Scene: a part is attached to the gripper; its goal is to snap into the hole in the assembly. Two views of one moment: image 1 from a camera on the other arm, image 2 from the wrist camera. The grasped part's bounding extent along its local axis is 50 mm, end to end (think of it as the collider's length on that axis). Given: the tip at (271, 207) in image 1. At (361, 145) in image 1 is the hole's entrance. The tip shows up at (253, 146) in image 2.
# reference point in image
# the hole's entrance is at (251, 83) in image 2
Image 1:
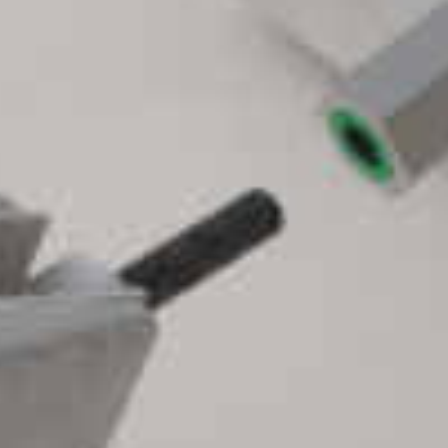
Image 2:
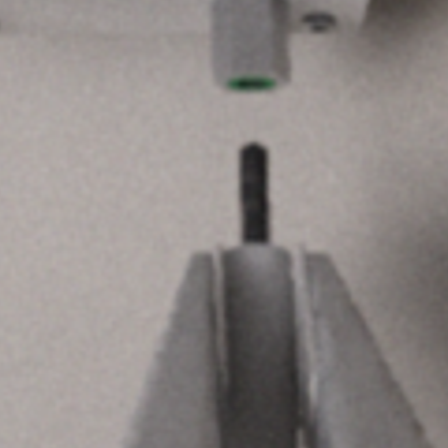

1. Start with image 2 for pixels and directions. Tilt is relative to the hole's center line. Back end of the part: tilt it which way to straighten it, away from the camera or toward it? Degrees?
Away from the camera, 10°

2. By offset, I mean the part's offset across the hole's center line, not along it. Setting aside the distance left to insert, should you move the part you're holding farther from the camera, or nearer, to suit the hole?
Farther

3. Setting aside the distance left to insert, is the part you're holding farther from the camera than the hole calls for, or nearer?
Nearer
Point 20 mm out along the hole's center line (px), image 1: (137, 321)
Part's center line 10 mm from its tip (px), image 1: (154, 279)
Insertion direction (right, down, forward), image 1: [0.67, -0.57, 0.47]
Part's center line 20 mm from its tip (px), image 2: (257, 307)
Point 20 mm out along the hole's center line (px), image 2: (254, 246)
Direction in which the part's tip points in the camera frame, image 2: [0.00, -0.87, 0.49]
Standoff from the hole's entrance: 8.2 mm
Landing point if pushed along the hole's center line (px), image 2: (252, 81)
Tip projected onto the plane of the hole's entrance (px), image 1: (361, 137)
